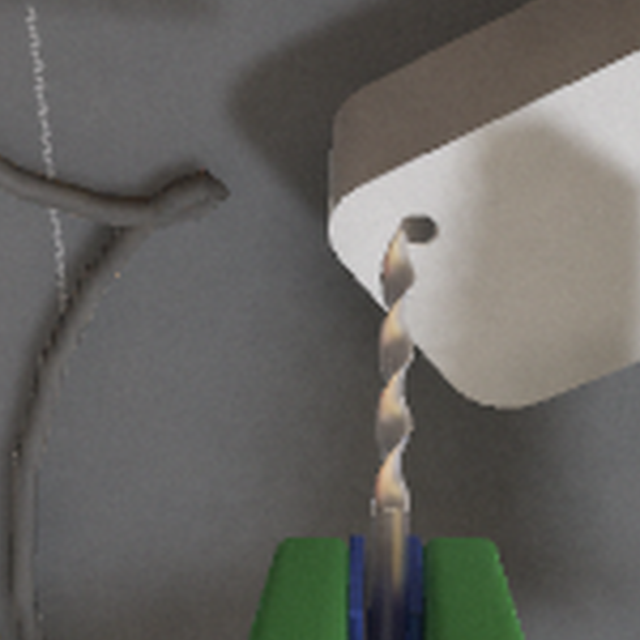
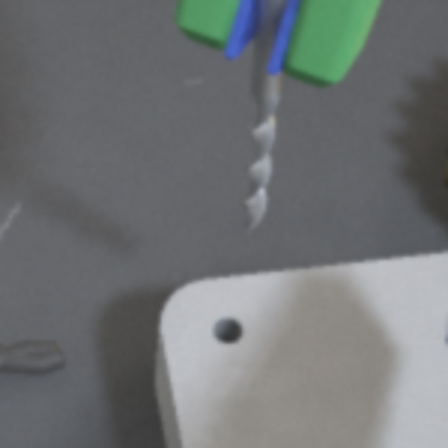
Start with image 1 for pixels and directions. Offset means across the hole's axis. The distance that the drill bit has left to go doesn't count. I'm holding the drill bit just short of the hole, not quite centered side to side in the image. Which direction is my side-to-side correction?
Rightward.
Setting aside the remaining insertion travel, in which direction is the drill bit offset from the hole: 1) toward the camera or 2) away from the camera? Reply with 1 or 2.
1
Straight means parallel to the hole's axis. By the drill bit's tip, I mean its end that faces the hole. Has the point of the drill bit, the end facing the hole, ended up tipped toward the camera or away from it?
Toward the camera
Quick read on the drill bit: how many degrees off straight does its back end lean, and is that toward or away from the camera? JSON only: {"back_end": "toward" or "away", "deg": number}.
{"back_end": "away", "deg": 7}
